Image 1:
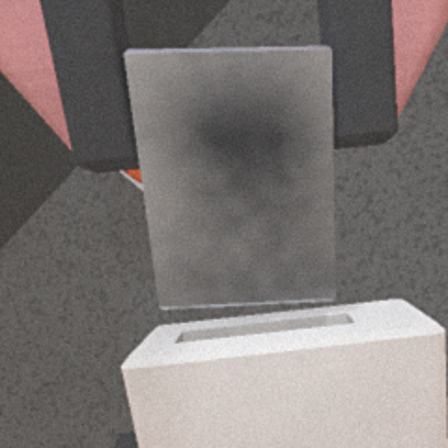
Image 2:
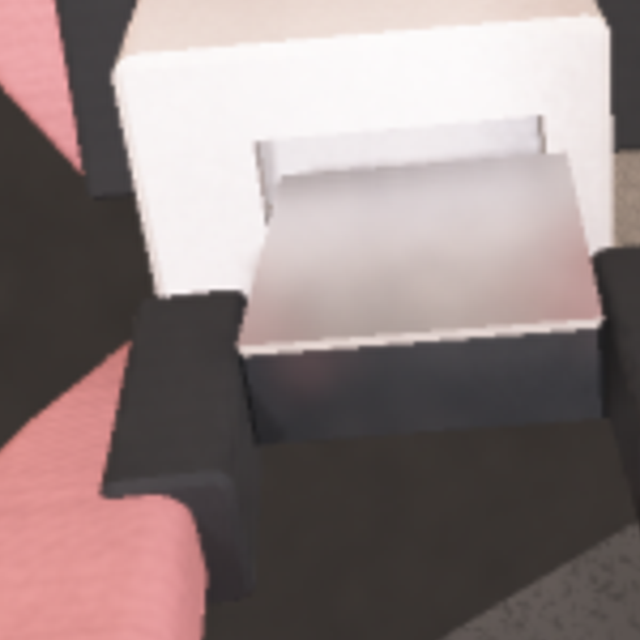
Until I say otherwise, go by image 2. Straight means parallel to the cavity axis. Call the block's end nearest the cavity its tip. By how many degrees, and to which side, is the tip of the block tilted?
4° to the right
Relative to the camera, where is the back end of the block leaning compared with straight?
Toward the camera
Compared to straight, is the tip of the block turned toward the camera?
No
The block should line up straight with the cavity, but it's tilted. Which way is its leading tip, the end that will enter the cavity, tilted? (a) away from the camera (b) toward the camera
a
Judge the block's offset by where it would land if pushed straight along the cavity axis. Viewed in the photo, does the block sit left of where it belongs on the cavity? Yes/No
No
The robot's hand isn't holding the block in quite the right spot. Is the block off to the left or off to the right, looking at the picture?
It's off to the right.
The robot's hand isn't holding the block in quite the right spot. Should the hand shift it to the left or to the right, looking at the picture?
It should shift it to the left.
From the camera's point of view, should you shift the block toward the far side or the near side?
The near side
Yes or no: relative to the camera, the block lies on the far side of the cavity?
Yes
